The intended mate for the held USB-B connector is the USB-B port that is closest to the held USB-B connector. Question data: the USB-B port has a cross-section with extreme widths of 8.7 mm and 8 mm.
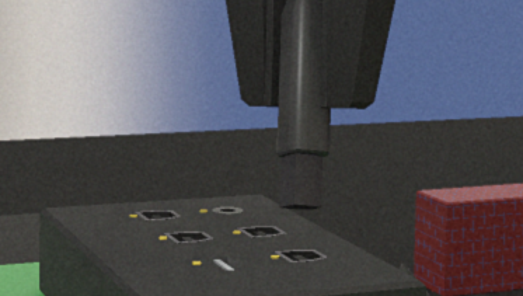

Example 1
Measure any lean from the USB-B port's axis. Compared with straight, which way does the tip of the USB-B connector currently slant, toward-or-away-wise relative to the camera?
Toward the camera
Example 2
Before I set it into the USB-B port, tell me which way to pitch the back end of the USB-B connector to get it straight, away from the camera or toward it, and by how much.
Toward the camera by 18.2°
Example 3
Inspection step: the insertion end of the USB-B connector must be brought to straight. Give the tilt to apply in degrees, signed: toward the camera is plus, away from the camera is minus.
-18.2°
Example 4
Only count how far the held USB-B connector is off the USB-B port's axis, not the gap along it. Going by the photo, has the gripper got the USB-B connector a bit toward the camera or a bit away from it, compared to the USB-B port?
A bit toward the camera, 5 mm.
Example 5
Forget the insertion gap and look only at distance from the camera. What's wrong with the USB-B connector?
Too close to the camera.
